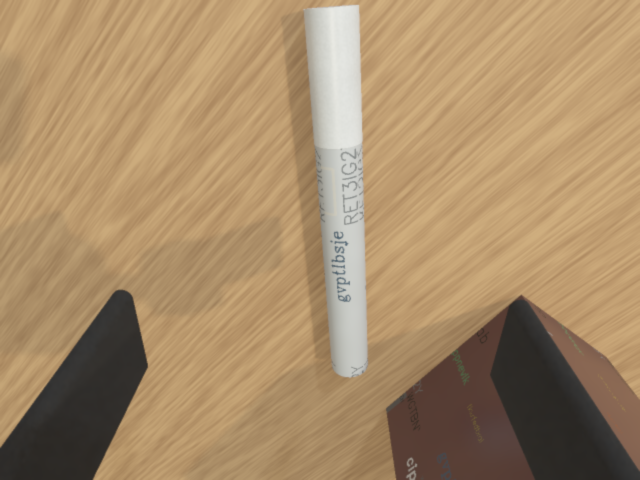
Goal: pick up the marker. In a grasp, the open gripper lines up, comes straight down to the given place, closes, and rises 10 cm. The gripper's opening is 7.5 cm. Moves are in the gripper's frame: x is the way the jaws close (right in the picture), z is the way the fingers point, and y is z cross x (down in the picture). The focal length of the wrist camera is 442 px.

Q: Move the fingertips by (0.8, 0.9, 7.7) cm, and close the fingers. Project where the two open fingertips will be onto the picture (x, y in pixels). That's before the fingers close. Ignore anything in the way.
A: (244, 216) and (446, 220)

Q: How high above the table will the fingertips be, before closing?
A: 0.5 cm

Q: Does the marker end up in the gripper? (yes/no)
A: yes

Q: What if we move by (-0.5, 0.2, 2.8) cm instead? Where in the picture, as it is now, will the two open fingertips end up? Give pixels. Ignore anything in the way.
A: (160, 268) and (441, 275)

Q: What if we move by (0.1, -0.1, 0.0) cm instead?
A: (142, 327) and (502, 337)

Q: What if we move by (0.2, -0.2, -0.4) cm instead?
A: (143, 338) and (519, 348)

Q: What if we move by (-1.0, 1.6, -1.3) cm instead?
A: (83, 434) and (455, 444)

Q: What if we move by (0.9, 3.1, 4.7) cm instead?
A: (235, 312) and (457, 318)

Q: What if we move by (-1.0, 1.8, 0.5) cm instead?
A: (119, 375) and (433, 384)
